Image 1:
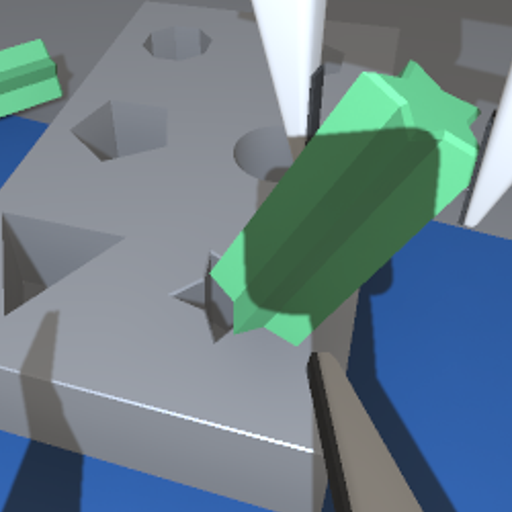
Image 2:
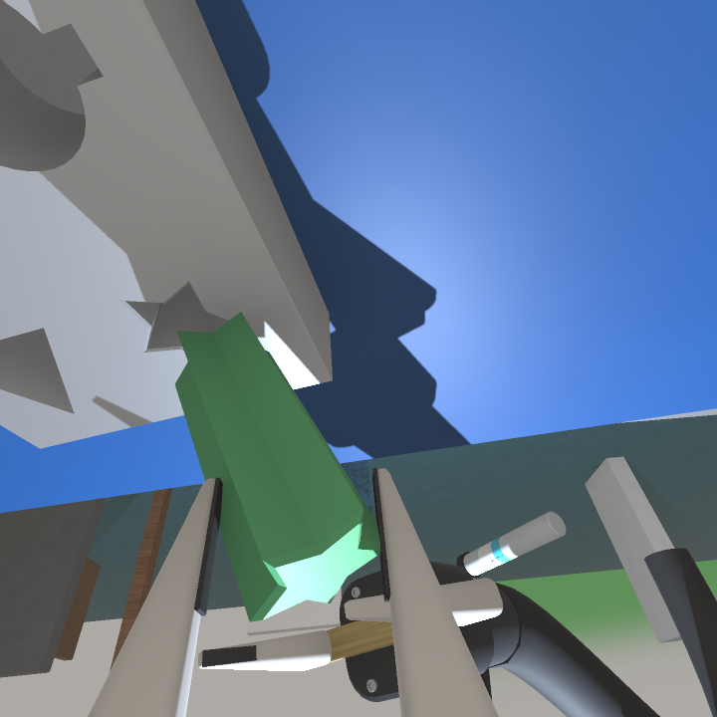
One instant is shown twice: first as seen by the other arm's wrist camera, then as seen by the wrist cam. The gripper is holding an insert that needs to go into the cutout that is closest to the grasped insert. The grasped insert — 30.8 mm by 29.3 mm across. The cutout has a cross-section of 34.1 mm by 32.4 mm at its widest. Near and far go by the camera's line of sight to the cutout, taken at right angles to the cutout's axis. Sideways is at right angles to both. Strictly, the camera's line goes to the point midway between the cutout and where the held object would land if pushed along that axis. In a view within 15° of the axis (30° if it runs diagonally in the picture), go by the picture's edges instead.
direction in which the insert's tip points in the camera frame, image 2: [-0.48, -0.54, 0.69]
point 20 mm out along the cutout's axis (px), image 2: [170, 375]

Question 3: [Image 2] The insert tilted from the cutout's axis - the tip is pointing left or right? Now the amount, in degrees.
left, 18.3°

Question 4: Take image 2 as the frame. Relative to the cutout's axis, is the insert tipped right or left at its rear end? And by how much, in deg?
right, 18.3°
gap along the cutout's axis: 8.1 mm
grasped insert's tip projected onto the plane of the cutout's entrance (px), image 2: [222, 335]
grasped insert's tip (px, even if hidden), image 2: [219, 353]

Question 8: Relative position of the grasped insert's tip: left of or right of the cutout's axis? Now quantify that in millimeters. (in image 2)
right, 12.2 mm

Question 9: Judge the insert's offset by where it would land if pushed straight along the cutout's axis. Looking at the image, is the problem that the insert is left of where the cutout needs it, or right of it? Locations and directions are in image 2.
It's right of it.
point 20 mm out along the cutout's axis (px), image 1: [231, 247]
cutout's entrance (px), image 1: [231, 292]

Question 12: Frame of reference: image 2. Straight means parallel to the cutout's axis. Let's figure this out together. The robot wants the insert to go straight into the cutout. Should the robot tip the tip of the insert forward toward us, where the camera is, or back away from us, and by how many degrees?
Forward toward us, 18.3 degrees.
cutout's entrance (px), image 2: [183, 327]
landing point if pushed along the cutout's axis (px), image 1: [257, 318]
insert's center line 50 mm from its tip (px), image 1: [356, 191]
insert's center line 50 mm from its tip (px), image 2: [273, 466]
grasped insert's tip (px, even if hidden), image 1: [258, 301]
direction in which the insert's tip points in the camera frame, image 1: [-0.38, 0.63, 0.67]

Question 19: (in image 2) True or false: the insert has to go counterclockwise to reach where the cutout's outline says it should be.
True.

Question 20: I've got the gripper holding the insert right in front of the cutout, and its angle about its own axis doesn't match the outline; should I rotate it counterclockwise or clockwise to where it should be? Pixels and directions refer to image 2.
Rotate it 15.3° counterclockwise.
